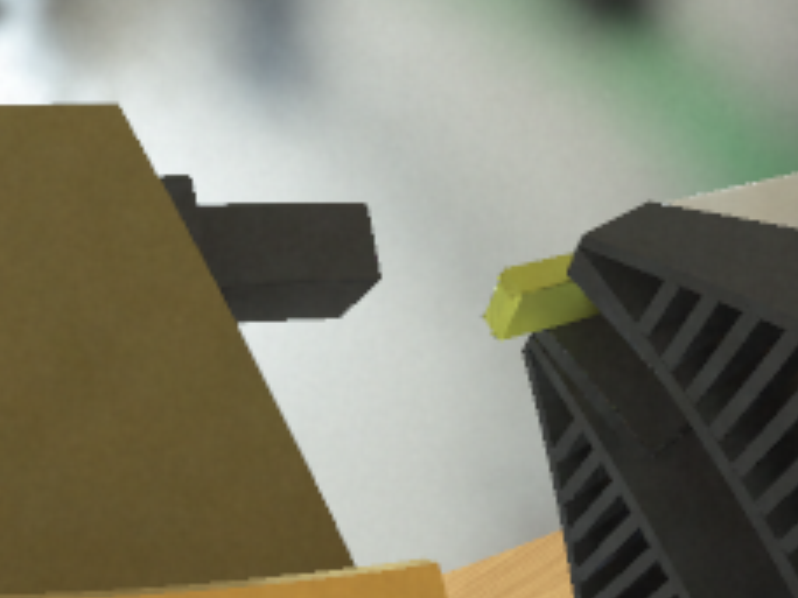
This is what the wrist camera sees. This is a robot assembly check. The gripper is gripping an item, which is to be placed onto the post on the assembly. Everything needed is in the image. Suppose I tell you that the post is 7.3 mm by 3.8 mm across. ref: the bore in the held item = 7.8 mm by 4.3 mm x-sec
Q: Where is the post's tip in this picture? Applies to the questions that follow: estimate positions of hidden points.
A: (495, 306)
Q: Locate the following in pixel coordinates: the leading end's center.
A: (354, 262)
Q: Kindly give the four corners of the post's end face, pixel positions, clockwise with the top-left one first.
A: (497, 273), (512, 295), (492, 339), (479, 317)
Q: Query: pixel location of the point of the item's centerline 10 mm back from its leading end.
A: (261, 265)
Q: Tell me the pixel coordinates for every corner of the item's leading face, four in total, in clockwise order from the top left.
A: (367, 199), (383, 280), (340, 319), (328, 247)
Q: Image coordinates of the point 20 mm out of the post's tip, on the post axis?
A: (321, 347)
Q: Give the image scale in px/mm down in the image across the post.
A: 9.9
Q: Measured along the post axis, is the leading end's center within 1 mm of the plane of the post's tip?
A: no
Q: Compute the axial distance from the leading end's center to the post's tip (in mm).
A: 12.7 mm
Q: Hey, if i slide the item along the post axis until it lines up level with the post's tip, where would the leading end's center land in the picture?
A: (457, 241)
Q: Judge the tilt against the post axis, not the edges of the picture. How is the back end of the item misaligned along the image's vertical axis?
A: Tilted up
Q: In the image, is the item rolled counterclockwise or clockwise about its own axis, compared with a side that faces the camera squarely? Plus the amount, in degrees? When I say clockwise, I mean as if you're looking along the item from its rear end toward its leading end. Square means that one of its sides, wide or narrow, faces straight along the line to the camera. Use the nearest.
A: counterclockwise, 21.2°
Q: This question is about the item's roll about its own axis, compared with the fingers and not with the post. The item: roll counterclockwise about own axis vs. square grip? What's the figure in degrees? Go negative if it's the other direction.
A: -18.3
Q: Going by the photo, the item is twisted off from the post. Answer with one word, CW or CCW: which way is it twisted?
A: CW
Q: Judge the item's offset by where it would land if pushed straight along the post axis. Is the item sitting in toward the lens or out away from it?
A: out
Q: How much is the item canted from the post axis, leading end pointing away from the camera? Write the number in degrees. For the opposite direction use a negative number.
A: -0.9
